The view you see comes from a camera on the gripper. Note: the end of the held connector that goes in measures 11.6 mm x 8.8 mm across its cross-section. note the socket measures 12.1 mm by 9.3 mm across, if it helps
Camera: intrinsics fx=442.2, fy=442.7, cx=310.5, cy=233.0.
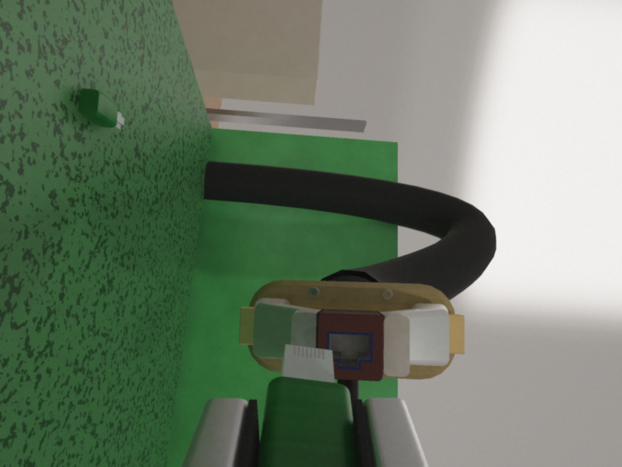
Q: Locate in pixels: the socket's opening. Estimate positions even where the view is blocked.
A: (349, 346)
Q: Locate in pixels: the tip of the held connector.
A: (306, 357)
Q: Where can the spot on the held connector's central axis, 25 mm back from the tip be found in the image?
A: (306, 440)
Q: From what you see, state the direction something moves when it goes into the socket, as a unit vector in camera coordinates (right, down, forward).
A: [0.09, 0.12, 0.99]
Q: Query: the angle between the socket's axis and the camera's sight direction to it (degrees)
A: 7°
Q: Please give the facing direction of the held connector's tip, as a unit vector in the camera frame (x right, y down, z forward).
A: [0.00, -0.39, 0.92]
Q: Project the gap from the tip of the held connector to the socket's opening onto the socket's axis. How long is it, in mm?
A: Hard to tell from nearly end-on: roughly 17 to 32 mm. A look from the side would help.
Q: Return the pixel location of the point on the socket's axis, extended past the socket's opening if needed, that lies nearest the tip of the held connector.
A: (349, 358)
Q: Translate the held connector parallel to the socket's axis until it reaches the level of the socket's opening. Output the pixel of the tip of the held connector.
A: (313, 345)
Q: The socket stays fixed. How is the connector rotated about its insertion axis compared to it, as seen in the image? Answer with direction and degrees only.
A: clockwise 9 degrees
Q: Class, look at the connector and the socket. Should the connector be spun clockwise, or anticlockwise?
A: anticlockwise
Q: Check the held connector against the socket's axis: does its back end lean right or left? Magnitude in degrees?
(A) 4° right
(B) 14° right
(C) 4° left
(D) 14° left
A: A
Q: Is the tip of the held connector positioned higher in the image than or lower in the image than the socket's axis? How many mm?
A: Higher, 0.2 mm
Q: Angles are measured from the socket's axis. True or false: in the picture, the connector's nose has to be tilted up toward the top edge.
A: False
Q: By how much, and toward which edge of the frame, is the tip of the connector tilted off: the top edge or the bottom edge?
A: 30° toward the top edge
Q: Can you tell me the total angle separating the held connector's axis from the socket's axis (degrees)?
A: 31°
